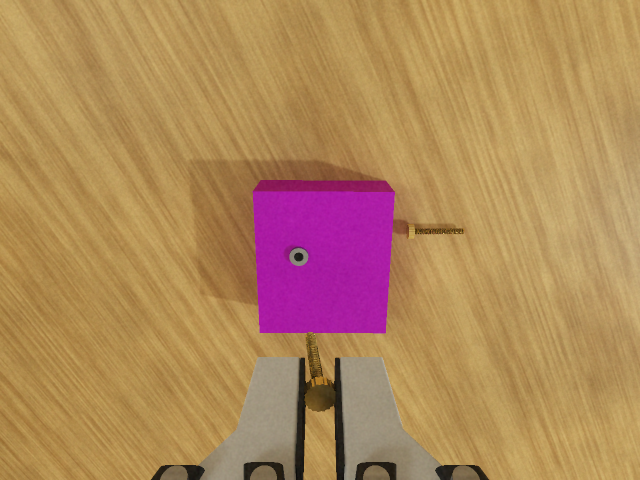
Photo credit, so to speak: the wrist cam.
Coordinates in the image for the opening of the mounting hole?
[298, 257]
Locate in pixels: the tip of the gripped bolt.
[310, 336]
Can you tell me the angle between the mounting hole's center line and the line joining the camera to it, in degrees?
22°
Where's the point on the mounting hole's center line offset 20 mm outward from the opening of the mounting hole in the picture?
[296, 276]
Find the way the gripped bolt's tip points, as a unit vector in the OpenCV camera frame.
[-0.11, -0.28, 0.95]
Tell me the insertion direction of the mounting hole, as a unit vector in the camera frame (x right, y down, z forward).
[0.00, -0.33, 0.95]
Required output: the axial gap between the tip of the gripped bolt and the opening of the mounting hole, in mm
65 mm
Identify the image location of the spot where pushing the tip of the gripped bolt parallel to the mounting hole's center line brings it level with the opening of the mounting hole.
[313, 253]
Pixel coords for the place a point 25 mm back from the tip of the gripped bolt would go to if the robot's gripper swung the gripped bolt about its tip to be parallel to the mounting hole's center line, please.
[307, 397]
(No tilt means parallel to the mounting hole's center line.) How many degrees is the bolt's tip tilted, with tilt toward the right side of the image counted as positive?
-6°
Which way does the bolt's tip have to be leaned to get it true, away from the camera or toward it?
Toward
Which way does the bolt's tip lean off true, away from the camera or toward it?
Away
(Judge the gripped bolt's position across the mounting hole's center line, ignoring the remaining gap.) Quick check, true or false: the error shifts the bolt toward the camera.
True
